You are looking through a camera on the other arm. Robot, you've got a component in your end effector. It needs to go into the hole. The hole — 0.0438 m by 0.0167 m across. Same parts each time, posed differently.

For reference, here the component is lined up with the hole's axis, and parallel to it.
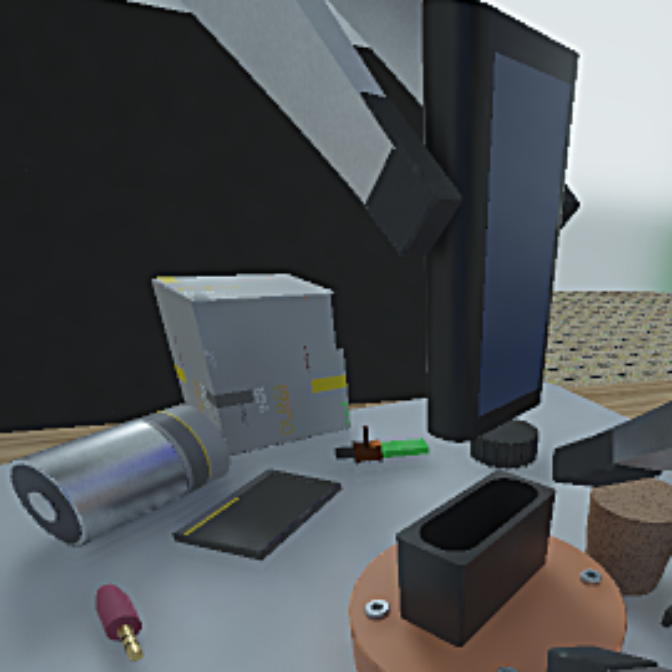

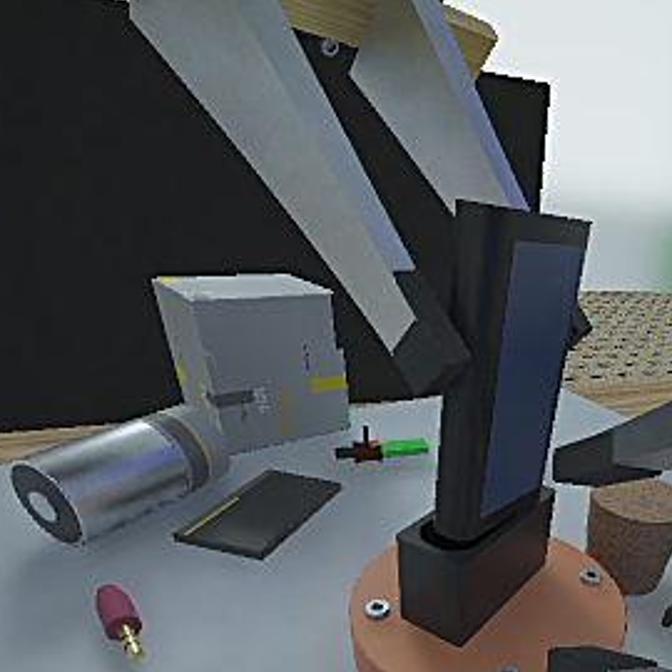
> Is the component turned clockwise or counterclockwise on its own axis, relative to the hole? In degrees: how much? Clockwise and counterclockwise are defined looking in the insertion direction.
Clockwise, 3°
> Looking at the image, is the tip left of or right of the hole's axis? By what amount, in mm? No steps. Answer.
Right, 2.0 mm
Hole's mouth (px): [483, 510]
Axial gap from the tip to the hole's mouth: 1.6 mm

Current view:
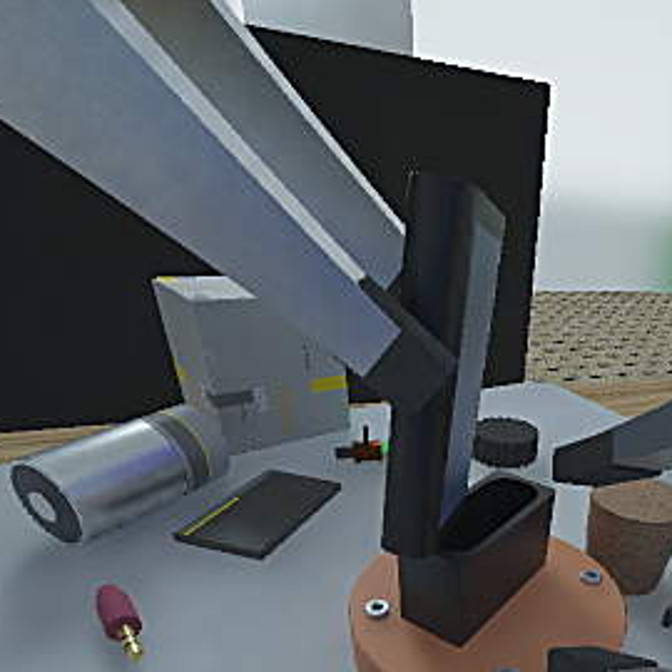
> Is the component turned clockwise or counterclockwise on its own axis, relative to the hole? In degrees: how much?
Counterclockwise, 22°
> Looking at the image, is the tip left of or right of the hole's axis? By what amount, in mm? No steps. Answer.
Left, 14.4 mm
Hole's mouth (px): [483, 510]
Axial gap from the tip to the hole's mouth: 3.7 mm

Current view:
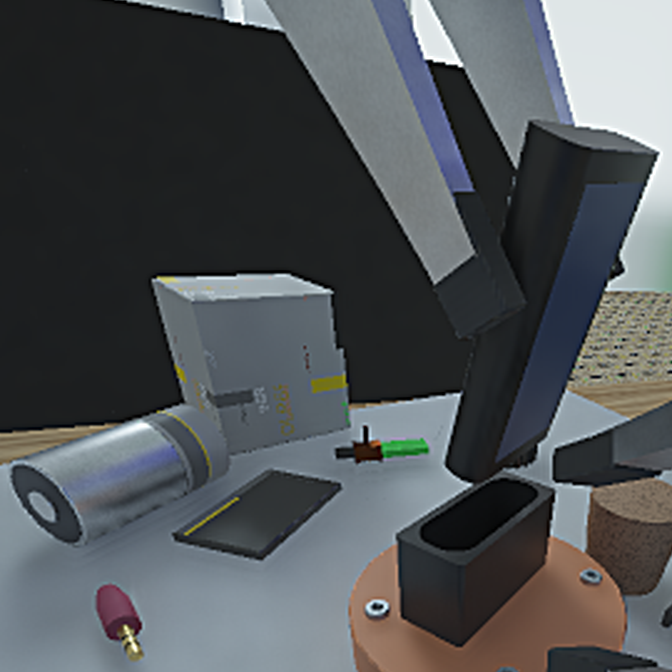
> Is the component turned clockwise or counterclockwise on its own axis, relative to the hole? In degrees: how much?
0°
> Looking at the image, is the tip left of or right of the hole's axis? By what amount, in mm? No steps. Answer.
Right, 3.3 mm
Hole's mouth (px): [483, 510]
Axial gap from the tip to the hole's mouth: 16.6 mm
